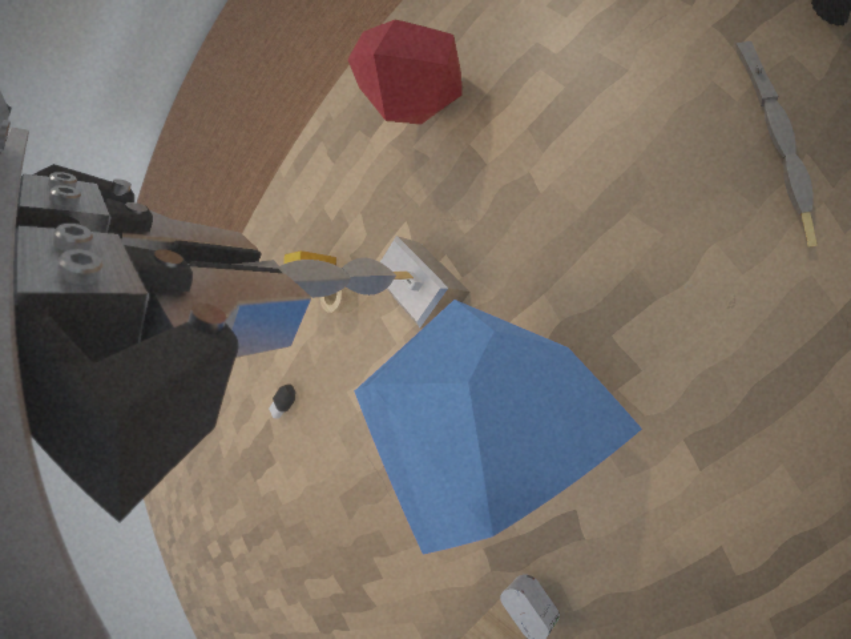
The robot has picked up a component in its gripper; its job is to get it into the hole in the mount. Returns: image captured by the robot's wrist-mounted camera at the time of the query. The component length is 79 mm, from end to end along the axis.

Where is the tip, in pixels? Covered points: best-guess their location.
(409, 275)
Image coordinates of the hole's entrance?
(408, 280)
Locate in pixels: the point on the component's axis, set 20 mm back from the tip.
(370, 276)
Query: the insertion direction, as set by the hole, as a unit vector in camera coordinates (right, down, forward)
[0.61, 0.03, 0.79]
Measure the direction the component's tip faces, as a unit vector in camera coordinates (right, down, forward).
[0.52, -0.11, 0.85]
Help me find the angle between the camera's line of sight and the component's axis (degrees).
34
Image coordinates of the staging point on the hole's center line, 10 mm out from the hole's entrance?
(391, 277)
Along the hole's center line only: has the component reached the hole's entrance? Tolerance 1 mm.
no
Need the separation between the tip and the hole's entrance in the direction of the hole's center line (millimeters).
21.4
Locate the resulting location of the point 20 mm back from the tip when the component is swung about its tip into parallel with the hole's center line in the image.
(365, 266)
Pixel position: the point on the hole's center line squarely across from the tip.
(369, 273)
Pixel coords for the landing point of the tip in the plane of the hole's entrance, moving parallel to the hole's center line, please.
(447, 282)
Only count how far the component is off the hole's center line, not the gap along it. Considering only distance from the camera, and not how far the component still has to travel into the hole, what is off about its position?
It is too close to the camera
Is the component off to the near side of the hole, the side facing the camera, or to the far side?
near
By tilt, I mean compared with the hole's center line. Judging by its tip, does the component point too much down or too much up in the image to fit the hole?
up
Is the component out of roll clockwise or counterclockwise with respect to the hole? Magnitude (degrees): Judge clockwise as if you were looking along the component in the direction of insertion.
Can't tell exactly from this view: somewhere between 21° clockwise and 23° counterclockwise. I'd look again from closer, or from another side.
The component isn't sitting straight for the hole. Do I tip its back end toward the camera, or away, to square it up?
Away
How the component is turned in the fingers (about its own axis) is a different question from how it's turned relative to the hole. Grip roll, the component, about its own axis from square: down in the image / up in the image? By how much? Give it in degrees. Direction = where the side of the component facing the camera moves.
Hard to tell from this view: probably between 10° up and 34° down. A closer look or another angle would help.
